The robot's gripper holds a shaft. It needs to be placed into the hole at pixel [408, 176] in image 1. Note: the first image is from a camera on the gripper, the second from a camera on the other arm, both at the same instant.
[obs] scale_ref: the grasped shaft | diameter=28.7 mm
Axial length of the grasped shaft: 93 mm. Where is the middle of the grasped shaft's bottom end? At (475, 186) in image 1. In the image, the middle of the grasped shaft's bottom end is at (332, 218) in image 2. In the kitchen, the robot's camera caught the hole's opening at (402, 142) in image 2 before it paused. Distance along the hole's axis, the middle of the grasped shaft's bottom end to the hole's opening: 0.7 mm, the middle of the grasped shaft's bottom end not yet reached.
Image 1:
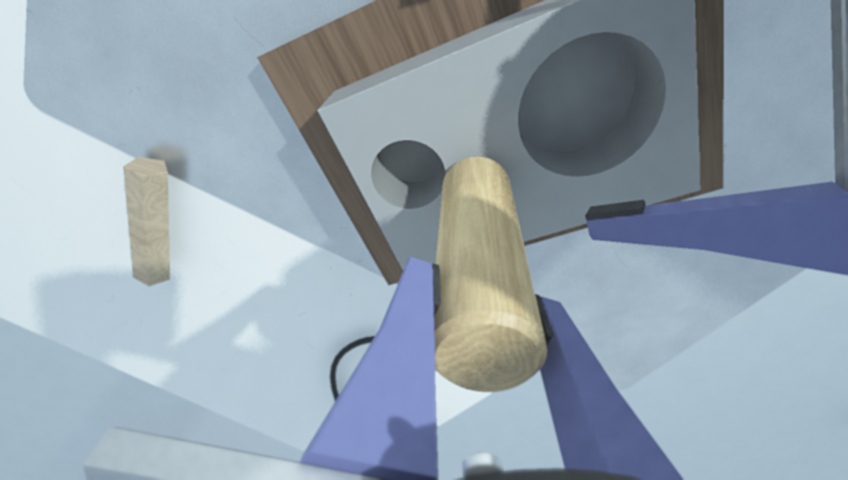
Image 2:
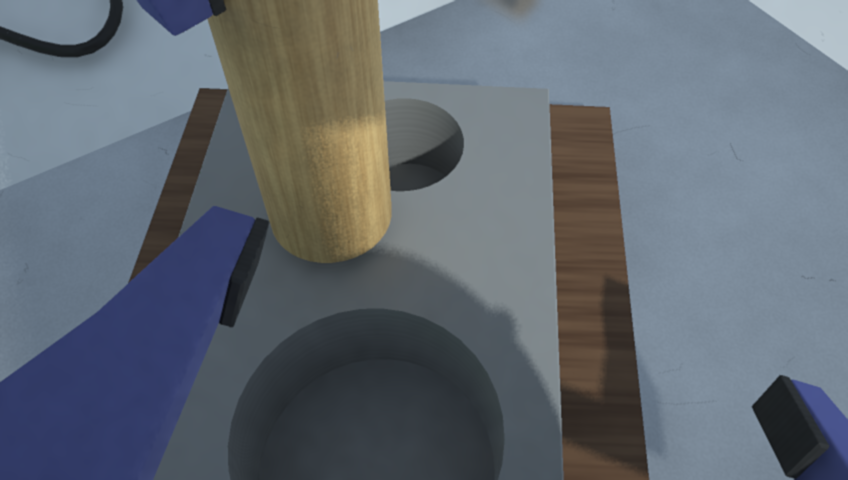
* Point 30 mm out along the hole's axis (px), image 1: (402, 210)
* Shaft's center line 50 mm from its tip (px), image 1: (480, 254)
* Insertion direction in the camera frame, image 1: [0.04, -0.55, 0.83]
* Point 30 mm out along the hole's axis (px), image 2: (397, 52)
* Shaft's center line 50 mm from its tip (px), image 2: (301, 48)
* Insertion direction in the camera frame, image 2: [0.00, 0.55, 0.83]
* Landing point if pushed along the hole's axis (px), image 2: (332, 219)
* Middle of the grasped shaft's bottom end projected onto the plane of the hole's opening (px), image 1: (475, 185)

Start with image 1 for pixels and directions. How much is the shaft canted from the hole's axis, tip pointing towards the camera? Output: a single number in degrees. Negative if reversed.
0

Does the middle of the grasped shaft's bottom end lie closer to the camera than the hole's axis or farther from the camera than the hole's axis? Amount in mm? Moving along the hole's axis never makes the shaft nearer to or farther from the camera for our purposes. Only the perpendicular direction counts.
Farther, 4.7 mm

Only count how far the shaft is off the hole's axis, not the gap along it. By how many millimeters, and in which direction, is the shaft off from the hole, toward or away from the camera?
4.7 mm away from the camera

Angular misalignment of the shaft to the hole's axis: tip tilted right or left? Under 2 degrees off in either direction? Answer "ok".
Right

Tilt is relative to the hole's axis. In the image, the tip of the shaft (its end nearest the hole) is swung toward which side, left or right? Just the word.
right

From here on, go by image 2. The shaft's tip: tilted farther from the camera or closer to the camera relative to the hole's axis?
Closer

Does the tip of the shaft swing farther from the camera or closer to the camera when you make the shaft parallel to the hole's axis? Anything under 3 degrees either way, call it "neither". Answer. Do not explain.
neither
